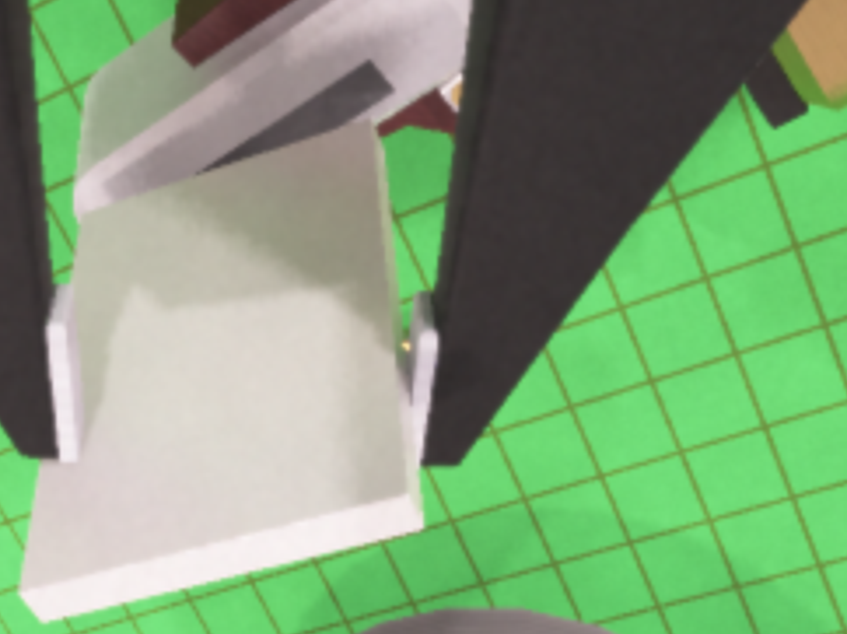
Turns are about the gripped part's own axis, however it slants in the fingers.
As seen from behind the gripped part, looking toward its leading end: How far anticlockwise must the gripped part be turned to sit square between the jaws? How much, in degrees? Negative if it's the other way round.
-22.8
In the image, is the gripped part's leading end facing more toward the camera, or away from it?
Away
